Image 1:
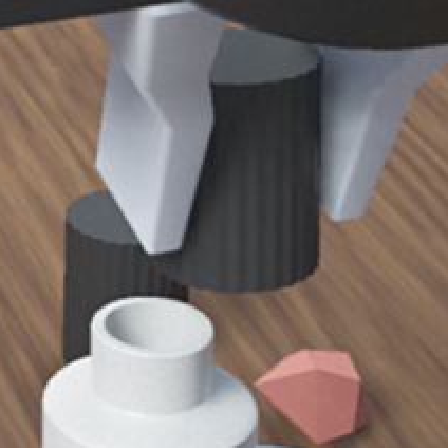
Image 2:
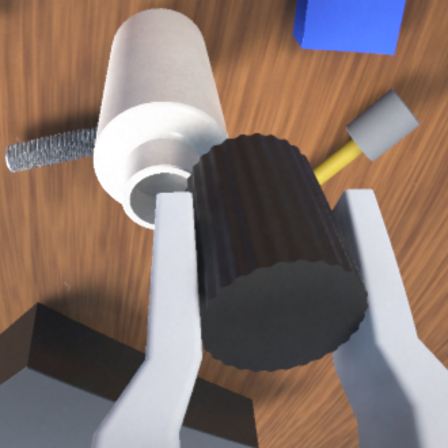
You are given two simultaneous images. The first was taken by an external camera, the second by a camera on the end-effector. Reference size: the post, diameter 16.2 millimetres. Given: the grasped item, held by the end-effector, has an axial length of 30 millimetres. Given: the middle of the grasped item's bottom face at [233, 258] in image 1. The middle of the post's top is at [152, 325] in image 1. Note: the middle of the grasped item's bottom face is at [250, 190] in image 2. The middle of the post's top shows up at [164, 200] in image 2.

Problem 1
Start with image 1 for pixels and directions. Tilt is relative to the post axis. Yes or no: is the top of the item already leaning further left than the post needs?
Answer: yes
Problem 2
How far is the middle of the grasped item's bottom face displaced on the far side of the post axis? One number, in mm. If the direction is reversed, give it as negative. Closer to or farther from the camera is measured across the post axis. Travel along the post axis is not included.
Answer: 12.3
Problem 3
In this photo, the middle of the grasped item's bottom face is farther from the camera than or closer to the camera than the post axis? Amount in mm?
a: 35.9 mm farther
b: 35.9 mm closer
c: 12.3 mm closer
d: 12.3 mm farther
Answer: d
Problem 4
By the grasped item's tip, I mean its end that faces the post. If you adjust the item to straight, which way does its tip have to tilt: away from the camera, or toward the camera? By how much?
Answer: Away from the camera, 3 degrees
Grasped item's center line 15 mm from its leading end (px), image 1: [233, 157]
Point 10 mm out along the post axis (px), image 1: [155, 259]
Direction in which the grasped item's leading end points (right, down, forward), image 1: [0.06, 0.96, 0.27]
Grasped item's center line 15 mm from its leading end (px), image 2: [265, 247]
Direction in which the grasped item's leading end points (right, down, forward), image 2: [-0.04, -0.64, 0.76]
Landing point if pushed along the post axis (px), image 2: [246, 174]
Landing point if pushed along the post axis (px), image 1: [232, 287]
